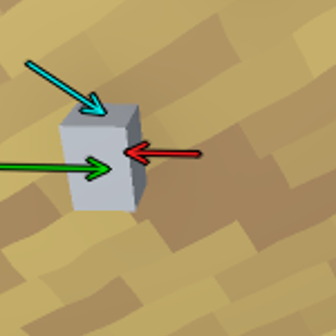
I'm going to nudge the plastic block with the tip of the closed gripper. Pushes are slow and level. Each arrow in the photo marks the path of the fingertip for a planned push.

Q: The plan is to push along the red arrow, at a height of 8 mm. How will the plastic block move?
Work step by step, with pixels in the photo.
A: The push goes from [198, 154] to [128, 152].
In the photo, it goes mostly left.
The center of mass is at [106, 156]. Projected to the push's height, it's at [109, 152].
The push's line passes through the center of mass.
Pushing left, through the center of mass, slides it with almost no turn.
Answer: It slides along with almost no turn.
